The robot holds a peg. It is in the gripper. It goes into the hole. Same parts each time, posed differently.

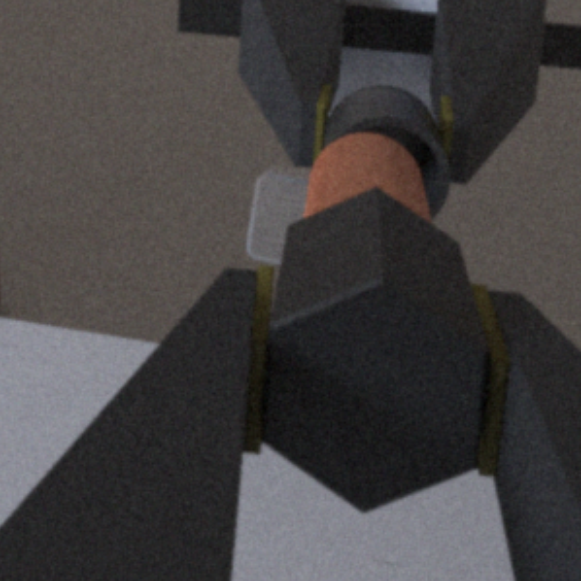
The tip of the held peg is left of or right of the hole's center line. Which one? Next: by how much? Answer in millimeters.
Left, 3.9 mm

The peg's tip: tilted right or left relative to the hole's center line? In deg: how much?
Right, 1°
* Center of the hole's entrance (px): [386, 177]

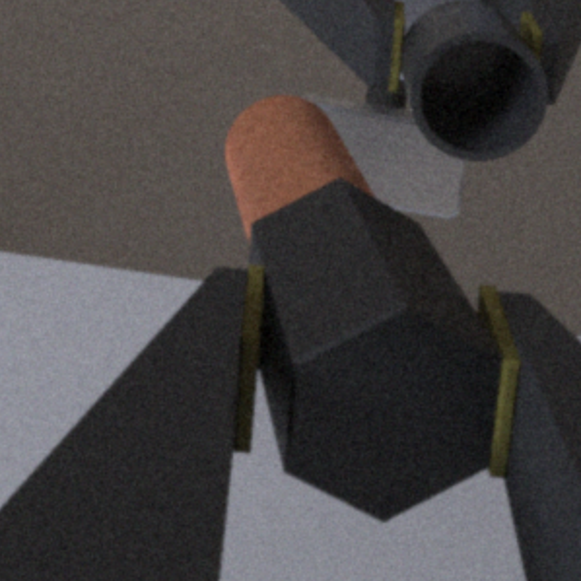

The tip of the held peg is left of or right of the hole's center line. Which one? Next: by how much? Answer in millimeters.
Left, 34.9 mm

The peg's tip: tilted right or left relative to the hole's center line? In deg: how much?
Left, 11°
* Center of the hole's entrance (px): [479, 97]

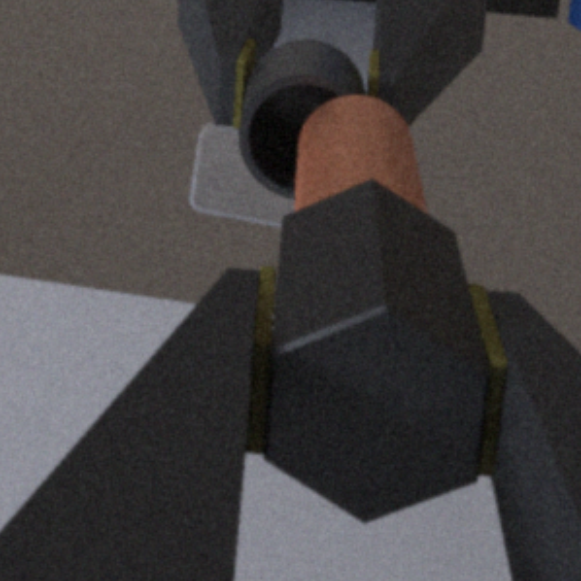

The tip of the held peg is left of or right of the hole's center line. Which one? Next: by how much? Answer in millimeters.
Right, 8.7 mm

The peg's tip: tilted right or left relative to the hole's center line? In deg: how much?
Right, 1°
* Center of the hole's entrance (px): [304, 138]

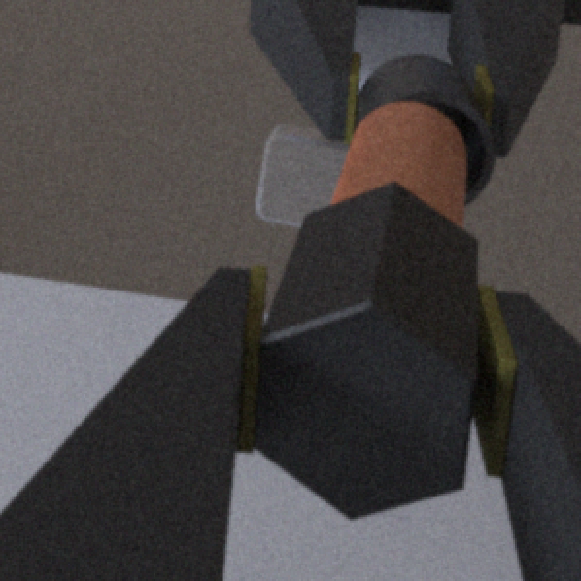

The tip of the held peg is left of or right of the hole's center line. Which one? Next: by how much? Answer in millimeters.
Left, 3.1 mm

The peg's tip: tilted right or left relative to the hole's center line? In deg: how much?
Right, 8°
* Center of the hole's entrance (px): [427, 155]

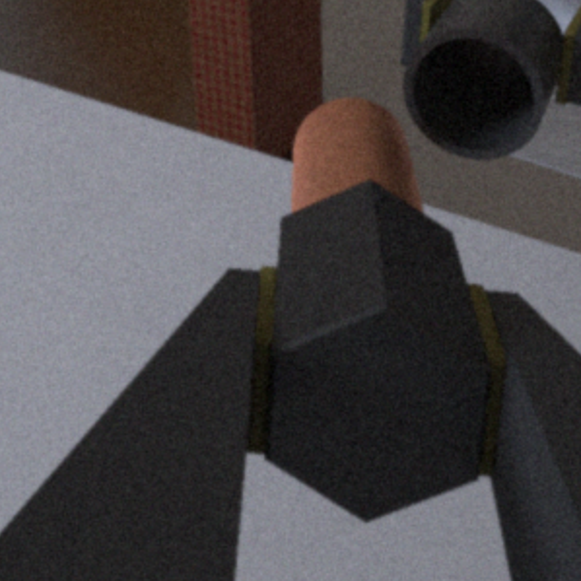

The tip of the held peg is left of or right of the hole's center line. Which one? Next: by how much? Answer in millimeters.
Left, 19.5 mm

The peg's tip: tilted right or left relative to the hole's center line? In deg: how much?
Left, 20°
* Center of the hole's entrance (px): [471, 95]

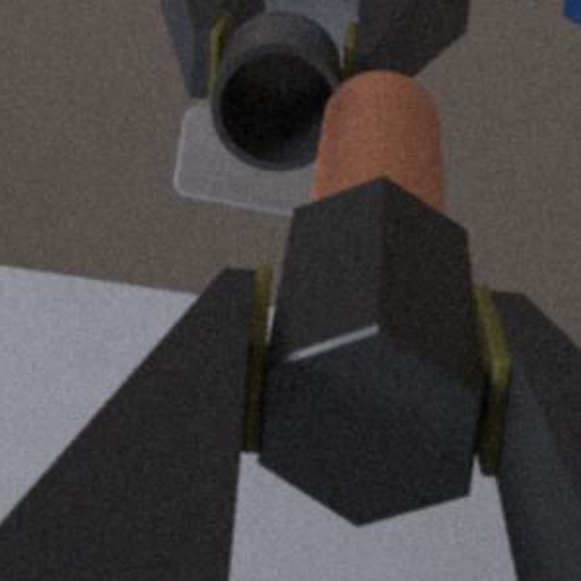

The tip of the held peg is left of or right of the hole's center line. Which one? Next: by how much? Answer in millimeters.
Right, 17.8 mm

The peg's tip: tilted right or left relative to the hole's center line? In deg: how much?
Right, 5°
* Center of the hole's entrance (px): [277, 108]
